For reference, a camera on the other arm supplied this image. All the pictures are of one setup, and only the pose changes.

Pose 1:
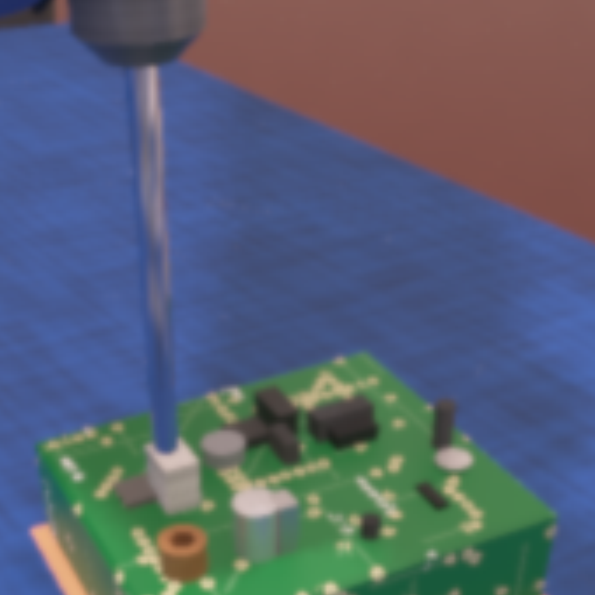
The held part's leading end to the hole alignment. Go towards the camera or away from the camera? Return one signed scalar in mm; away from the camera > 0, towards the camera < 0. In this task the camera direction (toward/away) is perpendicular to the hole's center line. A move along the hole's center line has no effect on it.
-0.1
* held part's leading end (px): (166, 449)
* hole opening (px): (182, 539)

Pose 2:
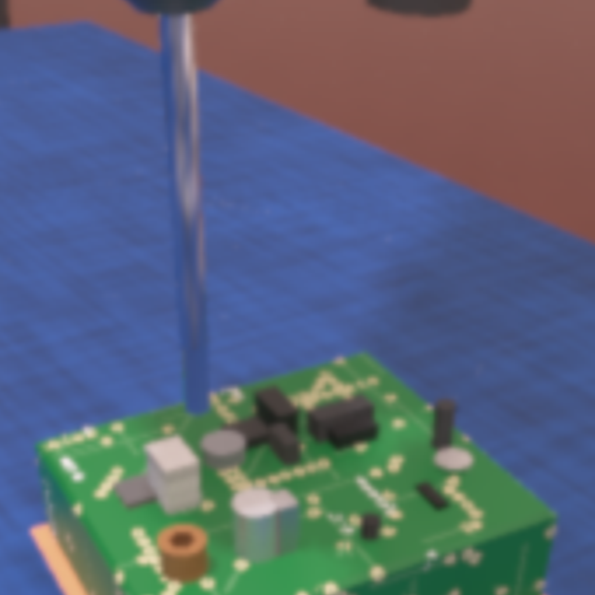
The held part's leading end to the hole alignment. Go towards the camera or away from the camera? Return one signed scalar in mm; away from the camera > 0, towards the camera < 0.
-1.3
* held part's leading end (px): (197, 409)
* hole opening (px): (182, 539)

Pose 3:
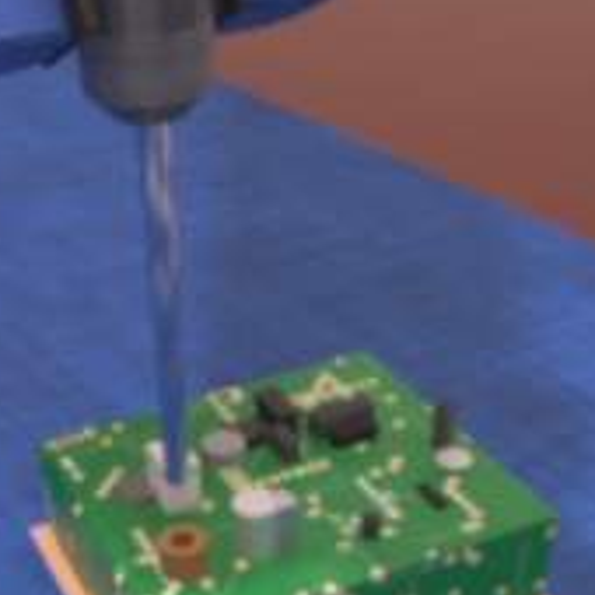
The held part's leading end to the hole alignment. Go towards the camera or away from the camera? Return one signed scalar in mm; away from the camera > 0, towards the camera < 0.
0.0
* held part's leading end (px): (177, 480)
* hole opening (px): (182, 539)

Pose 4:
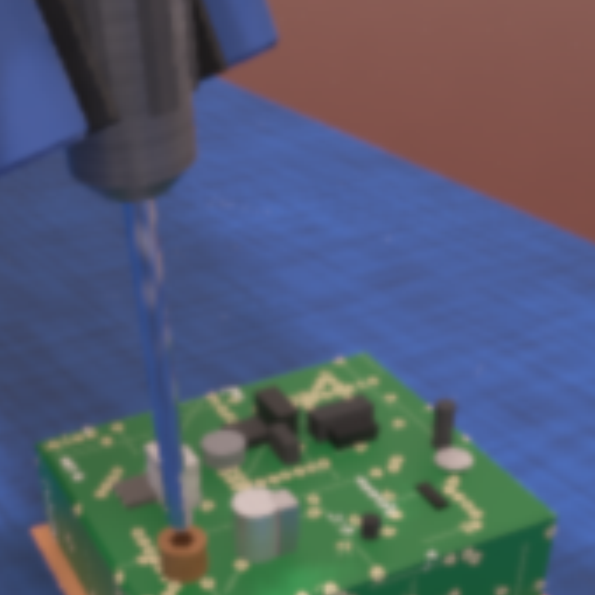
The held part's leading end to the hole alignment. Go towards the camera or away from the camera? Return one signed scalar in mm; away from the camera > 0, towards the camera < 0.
0.0
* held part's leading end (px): (180, 524)
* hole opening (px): (182, 539)

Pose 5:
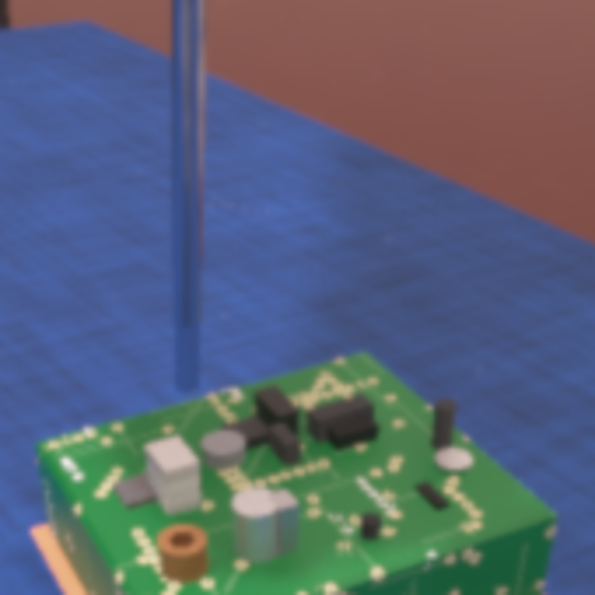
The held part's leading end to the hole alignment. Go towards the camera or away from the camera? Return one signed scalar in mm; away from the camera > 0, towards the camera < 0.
-2.6
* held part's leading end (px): (186, 387)
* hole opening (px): (182, 539)
